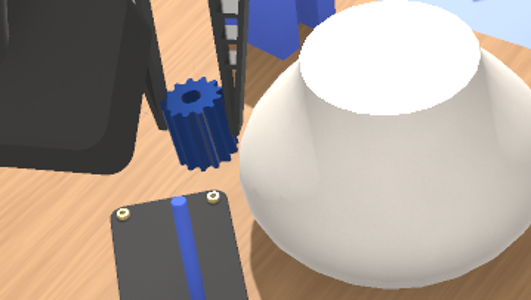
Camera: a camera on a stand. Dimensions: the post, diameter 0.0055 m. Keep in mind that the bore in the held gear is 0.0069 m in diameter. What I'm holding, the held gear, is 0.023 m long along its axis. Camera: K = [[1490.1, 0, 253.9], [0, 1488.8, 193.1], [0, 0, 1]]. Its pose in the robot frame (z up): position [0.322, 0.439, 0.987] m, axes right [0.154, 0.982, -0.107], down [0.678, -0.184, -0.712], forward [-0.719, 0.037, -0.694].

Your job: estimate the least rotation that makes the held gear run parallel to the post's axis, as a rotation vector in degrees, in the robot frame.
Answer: [-6, 5, 0]
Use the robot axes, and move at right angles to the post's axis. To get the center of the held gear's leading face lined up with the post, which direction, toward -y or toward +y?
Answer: -y
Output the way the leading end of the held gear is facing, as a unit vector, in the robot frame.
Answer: [0.09, 0.11, -0.99]
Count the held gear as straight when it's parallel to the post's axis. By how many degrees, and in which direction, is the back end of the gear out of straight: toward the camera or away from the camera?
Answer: 5°, away from the camera
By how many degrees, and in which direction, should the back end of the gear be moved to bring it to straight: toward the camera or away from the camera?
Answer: 5°, toward the camera
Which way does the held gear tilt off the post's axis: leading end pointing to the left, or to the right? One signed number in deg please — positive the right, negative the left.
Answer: 6
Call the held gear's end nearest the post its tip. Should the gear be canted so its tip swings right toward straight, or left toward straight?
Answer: Left
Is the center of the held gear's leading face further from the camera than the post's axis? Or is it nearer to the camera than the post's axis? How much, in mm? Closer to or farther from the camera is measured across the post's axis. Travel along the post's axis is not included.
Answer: 0 mm
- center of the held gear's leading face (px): (208, 151)
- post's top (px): (178, 200)
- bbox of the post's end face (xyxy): [170, 195, 186, 206]
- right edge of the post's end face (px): (186, 199)
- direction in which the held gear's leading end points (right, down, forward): [0.23, 0.75, 0.62]
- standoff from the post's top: 20 mm
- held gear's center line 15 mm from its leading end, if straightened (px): (202, 118)
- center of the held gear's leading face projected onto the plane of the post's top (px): (215, 193)
